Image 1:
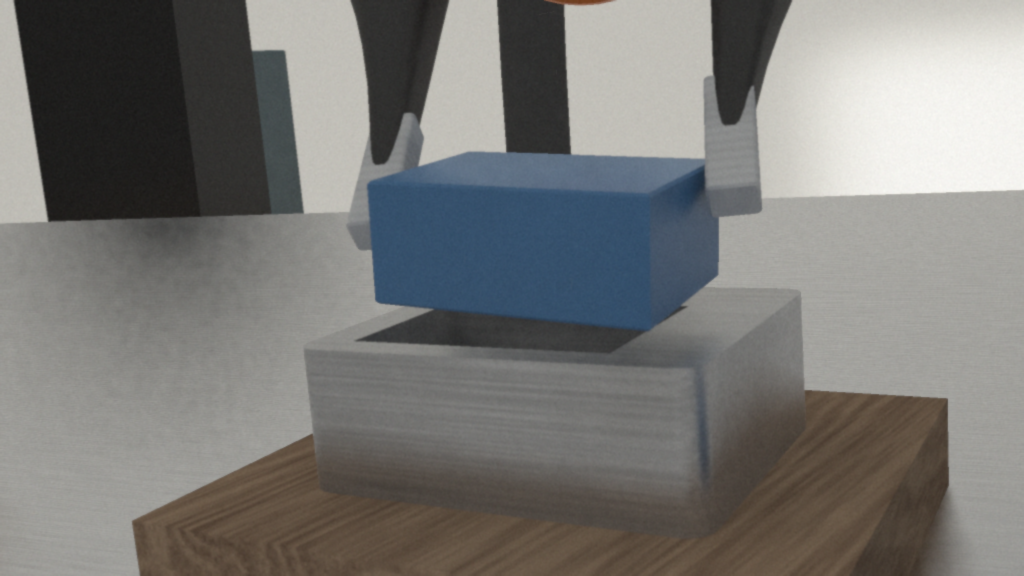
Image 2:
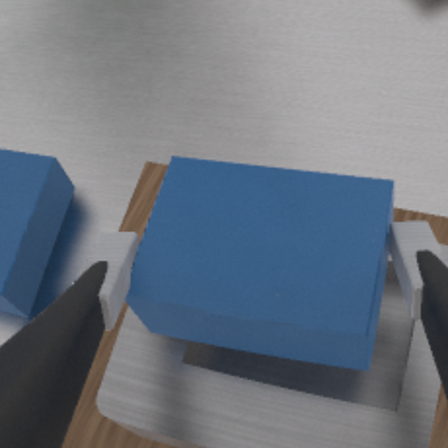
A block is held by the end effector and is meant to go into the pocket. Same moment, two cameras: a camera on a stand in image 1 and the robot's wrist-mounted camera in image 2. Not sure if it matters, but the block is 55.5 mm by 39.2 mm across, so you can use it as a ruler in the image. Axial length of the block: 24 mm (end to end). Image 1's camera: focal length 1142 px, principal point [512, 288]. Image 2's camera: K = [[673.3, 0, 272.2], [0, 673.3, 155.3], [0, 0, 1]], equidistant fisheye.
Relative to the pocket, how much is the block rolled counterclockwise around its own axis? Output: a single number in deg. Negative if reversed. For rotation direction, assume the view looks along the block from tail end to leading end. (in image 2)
2

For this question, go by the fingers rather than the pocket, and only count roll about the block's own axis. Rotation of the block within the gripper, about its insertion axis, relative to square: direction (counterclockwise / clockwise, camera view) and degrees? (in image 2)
clockwise, 14°

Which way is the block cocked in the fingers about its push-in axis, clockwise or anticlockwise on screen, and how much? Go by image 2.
clockwise, 14°

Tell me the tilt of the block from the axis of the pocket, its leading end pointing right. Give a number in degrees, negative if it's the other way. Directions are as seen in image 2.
3

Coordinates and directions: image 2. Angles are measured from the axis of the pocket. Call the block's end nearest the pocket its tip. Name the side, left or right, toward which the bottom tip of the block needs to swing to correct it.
left

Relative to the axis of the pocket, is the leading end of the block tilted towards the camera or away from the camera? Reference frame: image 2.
towards

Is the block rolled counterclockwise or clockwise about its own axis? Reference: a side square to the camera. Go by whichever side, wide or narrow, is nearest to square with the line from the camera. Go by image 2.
clockwise

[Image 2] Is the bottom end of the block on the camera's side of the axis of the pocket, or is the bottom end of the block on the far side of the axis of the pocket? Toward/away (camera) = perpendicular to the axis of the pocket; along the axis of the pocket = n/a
far side

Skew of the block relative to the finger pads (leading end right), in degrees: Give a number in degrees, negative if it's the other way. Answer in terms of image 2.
6
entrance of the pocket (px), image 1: [523, 323]
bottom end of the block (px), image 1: [550, 290]
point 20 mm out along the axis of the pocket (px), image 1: [515, 225]
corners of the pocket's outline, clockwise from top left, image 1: [353, 341], [457, 300], [689, 305], [610, 353]
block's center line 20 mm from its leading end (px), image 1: [547, 189]
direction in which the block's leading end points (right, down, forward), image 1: [0.04, 0.97, 0.26]
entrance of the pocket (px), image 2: [306, 316]
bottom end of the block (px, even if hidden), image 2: [273, 282]
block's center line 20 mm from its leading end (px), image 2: [261, 245]
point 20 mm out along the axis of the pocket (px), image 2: [302, 288]
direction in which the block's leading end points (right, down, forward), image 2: [0.14, 0.58, 0.80]
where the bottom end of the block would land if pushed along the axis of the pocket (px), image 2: [276, 292]
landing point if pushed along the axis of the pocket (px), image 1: [553, 329]
